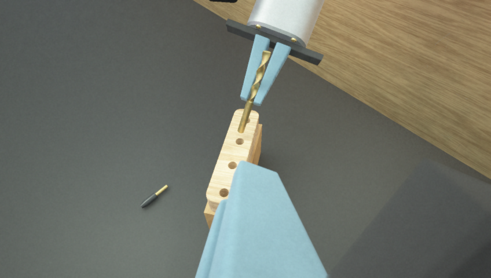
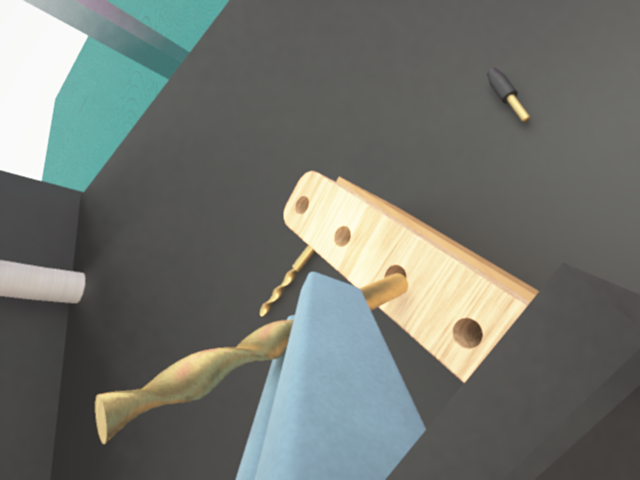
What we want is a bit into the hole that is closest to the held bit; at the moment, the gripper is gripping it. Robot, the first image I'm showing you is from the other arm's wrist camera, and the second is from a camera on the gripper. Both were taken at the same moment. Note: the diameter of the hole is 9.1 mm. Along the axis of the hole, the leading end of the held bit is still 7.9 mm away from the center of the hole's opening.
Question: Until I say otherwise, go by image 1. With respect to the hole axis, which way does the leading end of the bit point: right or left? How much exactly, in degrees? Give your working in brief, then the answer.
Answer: Leading end at (240, 131)
50 mm back along its center line: (253, 92)
If it were straight, that would be at (238, 96)
The difference has a component of 15.1 px right
At about 1.08 px/mm, that's 15.1 / 1.08 = 14.0 mm
Its back end leans asin(14.0 / 50) = 16° that way, so its leading end points left
Final answer: Left, 16°

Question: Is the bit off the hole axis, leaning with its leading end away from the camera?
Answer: No

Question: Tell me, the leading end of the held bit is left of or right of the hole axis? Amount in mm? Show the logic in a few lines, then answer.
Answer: Leading end at (240, 131), hole at (239, 141)
Gap along the axis ≈ 7.9 mm
Pushed straight in, it lands at (240, 136)
Its miss has a component of 1.1 px right
Scale that way ≈ 0.93 px/mm
Offset = 1.1 / 0.93 = 1.2 mm
Final answer: Right, 1.2 mm

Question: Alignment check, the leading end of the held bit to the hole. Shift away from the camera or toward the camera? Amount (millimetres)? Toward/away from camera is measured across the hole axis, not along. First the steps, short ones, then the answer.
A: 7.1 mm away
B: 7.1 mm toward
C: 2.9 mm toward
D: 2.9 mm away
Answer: Image 1: leading end at (240, 131), hole at (239, 141)
Image 2: leading end at (399, 283), hole at (395, 277)
Let g be the gap along the axis, d the offset away from image 1's camera, and s the offset to the right in image 1
s ≈ 1.2 mm
In image 1 it looks 10.4 mm out along the axis: 0.61 g + 0.79 d = 10.4
In image 2 it looks -1.8 mm out along the axis: 0.52 g - 0.85 d + 0.07 s = -1.8
Solving: g = 7.9 mm, d = 7.1 mm
Final answer: B
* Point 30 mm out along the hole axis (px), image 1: (238, 122)
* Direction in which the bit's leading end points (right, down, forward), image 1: [-0.26, 0.72, 0.65]
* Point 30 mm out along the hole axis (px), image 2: (342, 263)
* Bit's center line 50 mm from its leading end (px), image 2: (299, 329)
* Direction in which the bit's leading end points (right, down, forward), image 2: [0.61, -0.11, 0.79]
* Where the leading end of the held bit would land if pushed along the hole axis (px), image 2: (411, 286)
